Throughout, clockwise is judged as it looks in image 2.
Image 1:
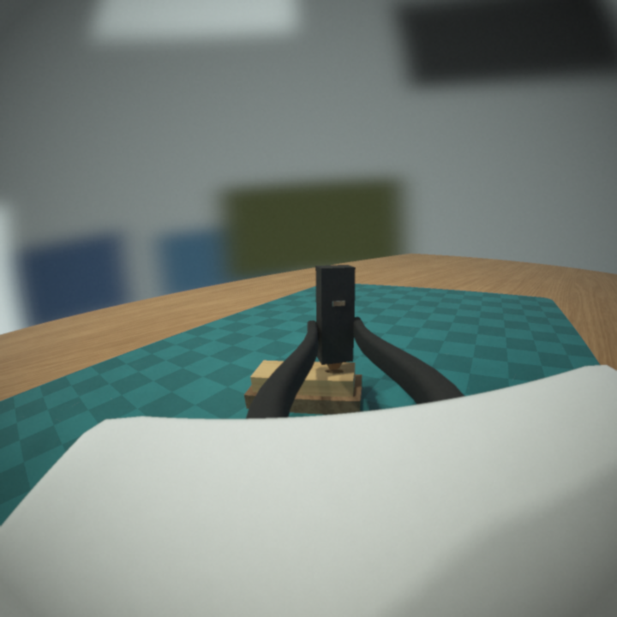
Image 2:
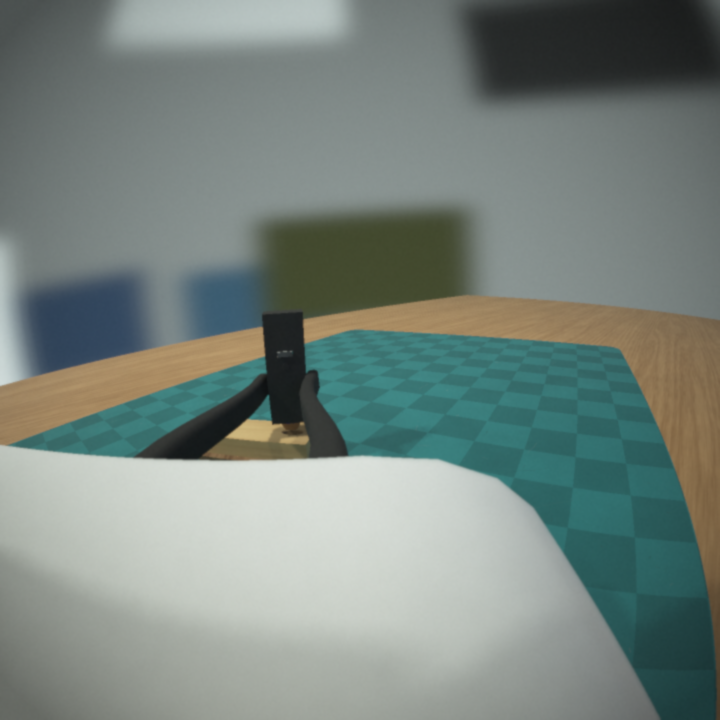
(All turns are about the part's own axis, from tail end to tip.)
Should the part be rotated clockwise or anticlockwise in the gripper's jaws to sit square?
Clockwise
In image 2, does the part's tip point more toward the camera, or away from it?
Away
